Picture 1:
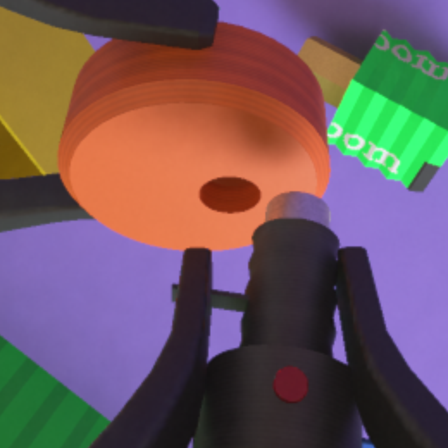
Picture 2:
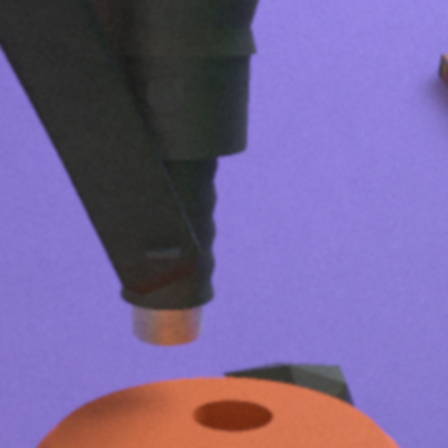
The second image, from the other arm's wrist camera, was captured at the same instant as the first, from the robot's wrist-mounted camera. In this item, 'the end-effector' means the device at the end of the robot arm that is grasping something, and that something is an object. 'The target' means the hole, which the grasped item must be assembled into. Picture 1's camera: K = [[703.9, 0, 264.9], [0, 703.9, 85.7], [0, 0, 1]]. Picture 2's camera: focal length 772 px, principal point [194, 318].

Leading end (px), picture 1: [298, 209]
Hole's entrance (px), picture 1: [230, 195]
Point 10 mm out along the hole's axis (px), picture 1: [228, 247]
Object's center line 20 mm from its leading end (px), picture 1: [287, 334]
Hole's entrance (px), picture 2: [232, 415]
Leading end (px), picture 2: [167, 332]
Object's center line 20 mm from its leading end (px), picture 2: [167, 192]
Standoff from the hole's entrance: 0.008 m
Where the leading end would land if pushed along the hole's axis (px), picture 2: [167, 387]
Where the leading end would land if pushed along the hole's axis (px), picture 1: [296, 166]
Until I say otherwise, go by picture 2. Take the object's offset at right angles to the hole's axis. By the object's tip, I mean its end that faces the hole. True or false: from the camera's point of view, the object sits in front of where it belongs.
False
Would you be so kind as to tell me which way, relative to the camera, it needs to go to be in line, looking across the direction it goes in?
Toward the camera
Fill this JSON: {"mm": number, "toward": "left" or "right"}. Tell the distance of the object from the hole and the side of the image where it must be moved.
{"mm": 9, "toward": "right"}
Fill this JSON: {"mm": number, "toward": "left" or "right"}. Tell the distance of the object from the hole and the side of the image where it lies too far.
{"mm": 9, "toward": "left"}
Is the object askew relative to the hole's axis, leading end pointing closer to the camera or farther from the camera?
Farther
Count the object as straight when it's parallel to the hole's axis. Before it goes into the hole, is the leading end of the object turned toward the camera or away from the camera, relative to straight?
away
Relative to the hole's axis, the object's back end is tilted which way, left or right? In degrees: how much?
1° right
